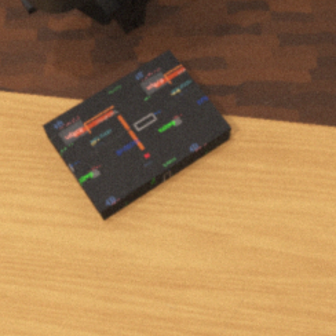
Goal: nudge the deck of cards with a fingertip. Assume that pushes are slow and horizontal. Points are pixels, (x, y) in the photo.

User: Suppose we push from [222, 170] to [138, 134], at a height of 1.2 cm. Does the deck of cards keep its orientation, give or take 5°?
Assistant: Yes
